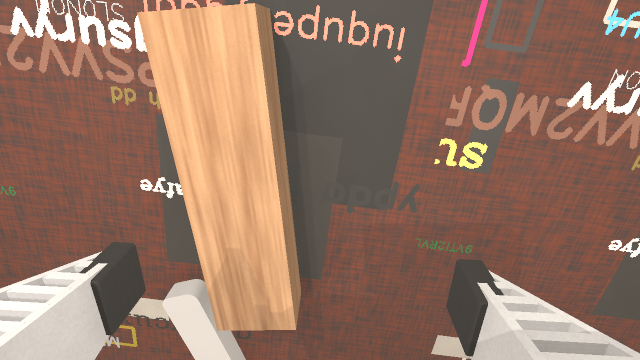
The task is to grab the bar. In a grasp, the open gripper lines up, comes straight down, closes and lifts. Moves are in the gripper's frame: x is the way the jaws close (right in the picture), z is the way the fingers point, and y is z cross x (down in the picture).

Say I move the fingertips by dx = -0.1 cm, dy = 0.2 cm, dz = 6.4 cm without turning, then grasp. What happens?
A finger hits the bar on the way in.

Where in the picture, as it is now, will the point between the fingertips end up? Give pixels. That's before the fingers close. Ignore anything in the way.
(307, 191)

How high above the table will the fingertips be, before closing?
2.1 cm

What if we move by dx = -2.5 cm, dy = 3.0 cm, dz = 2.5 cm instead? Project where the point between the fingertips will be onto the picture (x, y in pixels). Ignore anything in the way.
(240, 290)

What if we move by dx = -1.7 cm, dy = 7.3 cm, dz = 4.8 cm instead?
(272, 325)

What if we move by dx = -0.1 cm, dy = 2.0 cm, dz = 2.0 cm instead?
(298, 284)

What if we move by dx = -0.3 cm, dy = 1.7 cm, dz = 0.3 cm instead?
(286, 309)
